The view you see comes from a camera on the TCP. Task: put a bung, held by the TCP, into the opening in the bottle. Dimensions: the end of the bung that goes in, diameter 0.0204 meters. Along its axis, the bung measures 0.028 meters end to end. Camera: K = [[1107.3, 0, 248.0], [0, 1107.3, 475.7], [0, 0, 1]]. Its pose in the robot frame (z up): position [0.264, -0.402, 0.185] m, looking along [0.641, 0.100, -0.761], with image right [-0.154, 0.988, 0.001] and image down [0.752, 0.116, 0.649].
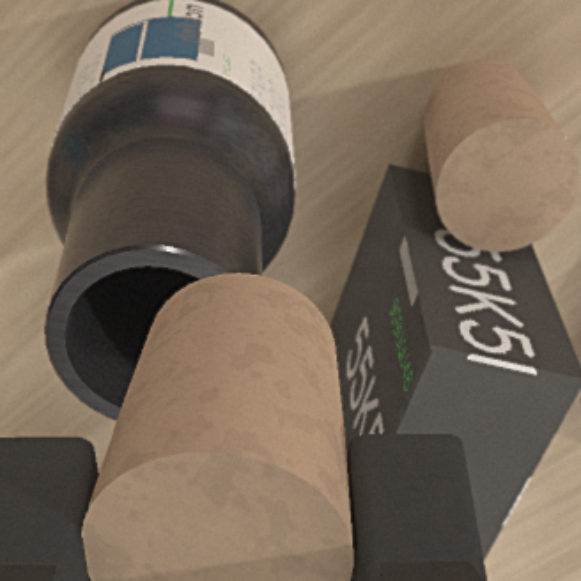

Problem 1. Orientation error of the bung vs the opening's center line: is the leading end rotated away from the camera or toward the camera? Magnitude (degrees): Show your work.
Leading end at [241, 355]
20 mm back along its center line: [225, 489]
If it were straight, that would be at [240, 489]
The difference has a component of 1.0 px away from the camera
At about 8.92 px/mm, that's 1.0 / 8.92 = 0.1 mm
Its back end leans asin(0.1 / 20) = 0° that way
Answer: 0°

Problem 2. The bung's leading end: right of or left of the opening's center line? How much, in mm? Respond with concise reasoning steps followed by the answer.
Leading end at [241, 355], opening at [153, 344]
Gap along the axis ≈ 20.7 mm
Pushed straight in, it lands at [242, 251]
Its miss has a component of 82.0 px right
Scale that way ≈ 8.62 px/mm
Offset = 82.0 / 8.62 = 9.5 mm
Answer: 9.5 mm right

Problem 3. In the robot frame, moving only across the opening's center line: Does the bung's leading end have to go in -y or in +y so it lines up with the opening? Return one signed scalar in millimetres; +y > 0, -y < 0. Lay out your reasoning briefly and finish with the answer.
Move right ≈ -9.5 mm, along [-0.07, 1.00, 0.00]
Move away from the camera ≈ 13.3 mm, along [1.00, 0.07, 0.00]
y: -9.5 × 1.0 + 13.3 × 0.07 = -8.6 mm
Answer: -8.6

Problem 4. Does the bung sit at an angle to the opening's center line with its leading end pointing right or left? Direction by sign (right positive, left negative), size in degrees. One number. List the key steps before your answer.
Leading end at [241, 355]
20 mm back along its center line: [225, 489]
If it were straight, that would be at [240, 489]
The difference has a component of 15.5 px left
At about 11.81 px/mm, that's 15.5 / 11.81 = 1.3 mm
Its back end leans asin(1.3 / 20) = 4° that way, so its leading end points right
Answer: 4

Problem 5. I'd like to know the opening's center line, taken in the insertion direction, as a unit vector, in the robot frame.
[0.00, 0.00, -1.00]

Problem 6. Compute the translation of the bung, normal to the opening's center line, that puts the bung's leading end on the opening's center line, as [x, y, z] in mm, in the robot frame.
[13.9, -8.6, 0.0]

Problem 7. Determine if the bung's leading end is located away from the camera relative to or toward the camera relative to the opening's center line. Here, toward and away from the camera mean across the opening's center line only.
toward

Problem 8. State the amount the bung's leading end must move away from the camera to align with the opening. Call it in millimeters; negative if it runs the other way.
13.3

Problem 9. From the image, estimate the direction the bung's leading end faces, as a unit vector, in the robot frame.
[-0.01, 0.07, -1.00]

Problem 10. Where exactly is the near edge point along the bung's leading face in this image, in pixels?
[249, 273]

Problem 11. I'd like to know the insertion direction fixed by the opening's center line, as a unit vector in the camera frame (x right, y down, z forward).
[0.00, -0.65, 0.76]

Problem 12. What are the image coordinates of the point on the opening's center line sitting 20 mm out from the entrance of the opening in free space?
[141, 449]

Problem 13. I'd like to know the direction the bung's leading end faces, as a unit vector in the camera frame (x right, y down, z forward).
[0.07, -0.65, 0.76]
